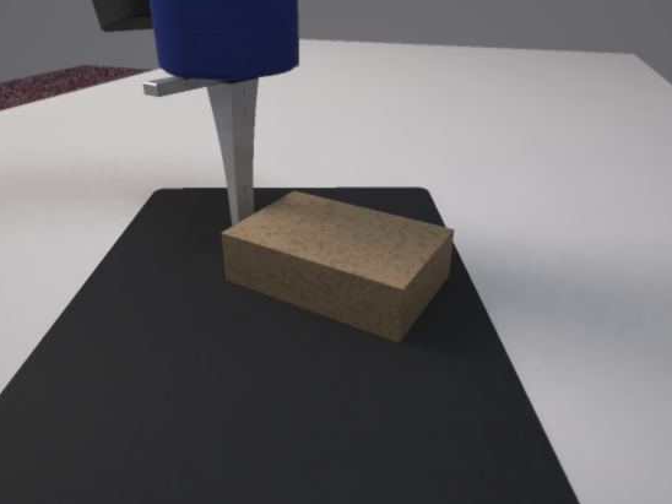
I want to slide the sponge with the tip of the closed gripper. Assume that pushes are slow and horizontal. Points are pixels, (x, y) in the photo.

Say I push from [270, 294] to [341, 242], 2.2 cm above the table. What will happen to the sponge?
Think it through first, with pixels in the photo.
In the photo, it goes mostly right.
The center of mass is at [338, 255]. Projected to the push's height, it's at [338, 243].
The push's line passes through the center of mass.
Pushing right, through the center of mass, slides it with almost no turn.
Answer: It slides along with almost no turn.
